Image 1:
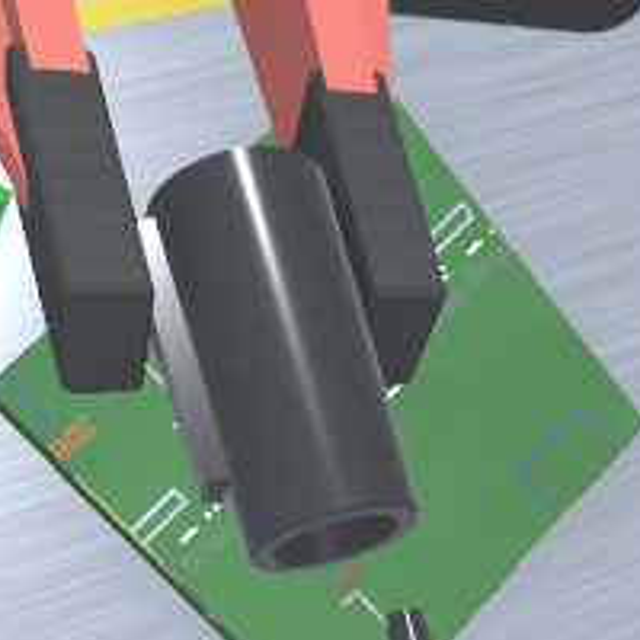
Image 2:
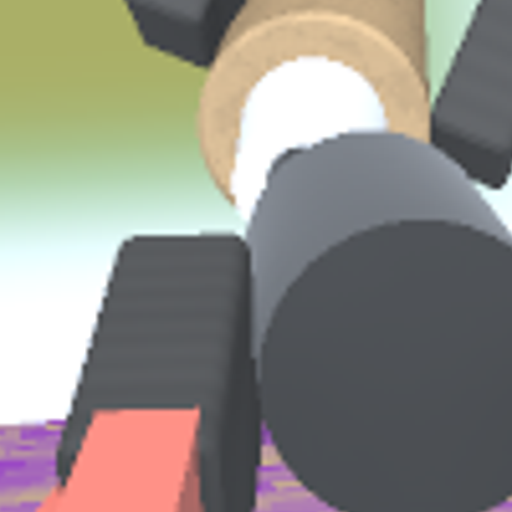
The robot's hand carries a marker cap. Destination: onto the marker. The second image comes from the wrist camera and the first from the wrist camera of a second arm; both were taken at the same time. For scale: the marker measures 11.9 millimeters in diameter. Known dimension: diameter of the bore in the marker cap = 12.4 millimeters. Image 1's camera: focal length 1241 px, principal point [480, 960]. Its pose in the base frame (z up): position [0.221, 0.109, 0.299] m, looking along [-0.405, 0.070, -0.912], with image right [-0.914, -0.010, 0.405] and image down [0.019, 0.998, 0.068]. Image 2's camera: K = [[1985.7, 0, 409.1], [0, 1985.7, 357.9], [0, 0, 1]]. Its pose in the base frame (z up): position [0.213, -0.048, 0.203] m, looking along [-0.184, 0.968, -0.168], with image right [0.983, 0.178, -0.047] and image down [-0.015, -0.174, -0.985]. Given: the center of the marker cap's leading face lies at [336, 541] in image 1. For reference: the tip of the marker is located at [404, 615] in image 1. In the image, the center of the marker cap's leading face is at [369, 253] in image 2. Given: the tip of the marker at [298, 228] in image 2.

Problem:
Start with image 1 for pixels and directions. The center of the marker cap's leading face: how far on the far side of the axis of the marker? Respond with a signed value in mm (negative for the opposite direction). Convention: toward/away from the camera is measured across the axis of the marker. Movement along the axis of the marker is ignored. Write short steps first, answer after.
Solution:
Image 1: leading end at [336, 541], marker at [404, 615]
Image 2: leading end at [369, 253], marker at [298, 228]
Let g be the gap along the axis, d the offset away from image 1's camera, and s the offset to the right in image 1
s ≈ -4.6 mm
In image 1 it looks 7.7 mm out along the axis: 0.95 g - 0.31 d - 0.01 s = 7.7
In image 2 it looks 0.8 mm out along the axis: 0.3 g + 0.94 d - 0.15 s = 0.8
Solving: g = 7.3 mm, d = -2.2 mm
So: -2.2
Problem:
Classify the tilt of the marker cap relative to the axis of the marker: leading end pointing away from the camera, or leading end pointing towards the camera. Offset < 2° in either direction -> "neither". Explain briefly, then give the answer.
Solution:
Leading end at [336, 541]
30 mm back along its center line: [237, 209]
If it were straight, that would be at [264, 229]
The difference has a component of 28.5 px towards the camera
At about 7.34 px/mm, that's 28.5 / 7.34 = 3.9 mm
Its rear end leans asin(3.9 / 30) = 7° that way, so its leading end points away from the camera
So: away
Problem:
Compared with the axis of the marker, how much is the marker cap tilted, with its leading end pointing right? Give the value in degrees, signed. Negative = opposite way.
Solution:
3
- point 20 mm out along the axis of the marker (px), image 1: [356, 409]
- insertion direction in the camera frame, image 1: [0.23, 0.97, -0.04]
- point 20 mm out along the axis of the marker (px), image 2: [281, 327]
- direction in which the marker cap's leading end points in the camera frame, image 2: [-0.10, -0.26, 0.96]
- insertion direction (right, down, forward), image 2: [0.00, -0.36, 0.93]
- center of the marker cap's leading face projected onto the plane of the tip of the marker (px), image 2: [370, 220]
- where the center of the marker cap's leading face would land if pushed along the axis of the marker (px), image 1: [353, 618]
